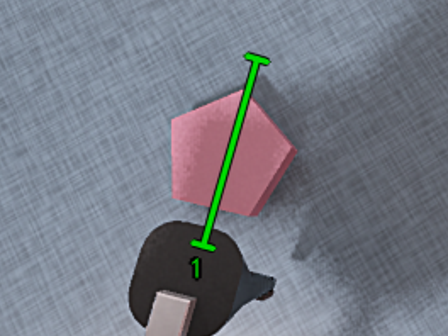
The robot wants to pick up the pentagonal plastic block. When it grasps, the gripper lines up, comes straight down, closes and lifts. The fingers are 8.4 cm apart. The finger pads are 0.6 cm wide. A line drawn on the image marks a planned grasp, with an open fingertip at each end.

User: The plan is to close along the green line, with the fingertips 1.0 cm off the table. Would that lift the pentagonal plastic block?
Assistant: Yes.
